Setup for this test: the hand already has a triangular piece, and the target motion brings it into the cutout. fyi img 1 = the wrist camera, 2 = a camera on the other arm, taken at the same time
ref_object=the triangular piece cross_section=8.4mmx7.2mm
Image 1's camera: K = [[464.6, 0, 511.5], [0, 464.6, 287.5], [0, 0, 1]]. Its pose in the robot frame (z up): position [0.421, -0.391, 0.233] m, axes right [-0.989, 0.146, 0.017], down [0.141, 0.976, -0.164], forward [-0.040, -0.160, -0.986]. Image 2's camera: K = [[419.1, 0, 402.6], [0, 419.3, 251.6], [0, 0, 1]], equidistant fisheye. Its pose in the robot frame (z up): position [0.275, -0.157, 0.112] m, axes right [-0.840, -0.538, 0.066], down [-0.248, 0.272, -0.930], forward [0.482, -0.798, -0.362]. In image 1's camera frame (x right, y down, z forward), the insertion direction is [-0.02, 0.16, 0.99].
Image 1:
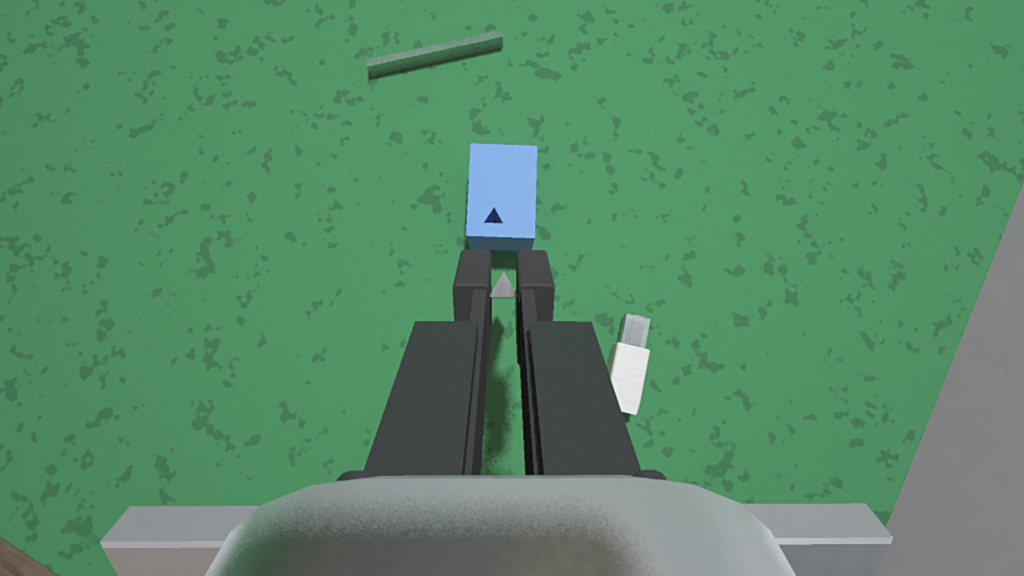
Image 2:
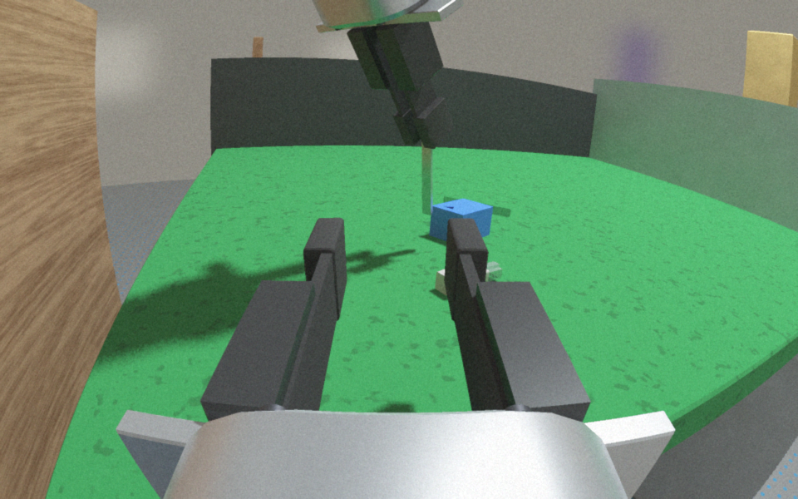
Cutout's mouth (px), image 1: (493, 217)
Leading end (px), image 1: (503, 293)
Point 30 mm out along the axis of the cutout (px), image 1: (492, 194)
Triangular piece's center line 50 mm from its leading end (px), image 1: (503, 290)
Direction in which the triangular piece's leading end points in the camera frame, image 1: [-0.02, 0.03, 1.00]
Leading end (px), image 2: (428, 213)
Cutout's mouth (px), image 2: (450, 207)
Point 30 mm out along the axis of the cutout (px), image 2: (453, 171)
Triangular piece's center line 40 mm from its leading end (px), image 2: (428, 161)
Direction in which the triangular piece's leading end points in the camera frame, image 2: [0.02, 0.89, 0.46]
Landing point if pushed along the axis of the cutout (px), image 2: (428, 216)
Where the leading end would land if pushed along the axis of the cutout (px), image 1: (503, 293)
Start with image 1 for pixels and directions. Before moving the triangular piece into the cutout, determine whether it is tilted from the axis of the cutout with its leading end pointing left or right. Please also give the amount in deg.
0 degrees
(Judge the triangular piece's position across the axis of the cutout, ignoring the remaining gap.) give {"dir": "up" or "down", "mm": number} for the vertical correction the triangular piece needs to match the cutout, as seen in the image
{"dir": "up", "mm": 35.8}
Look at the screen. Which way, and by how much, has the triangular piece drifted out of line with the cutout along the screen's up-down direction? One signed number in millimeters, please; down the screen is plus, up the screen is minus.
+35.8 mm
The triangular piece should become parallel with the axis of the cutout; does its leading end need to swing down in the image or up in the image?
Down
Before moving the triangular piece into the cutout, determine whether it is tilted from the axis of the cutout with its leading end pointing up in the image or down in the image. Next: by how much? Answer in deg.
Up, 8 degrees
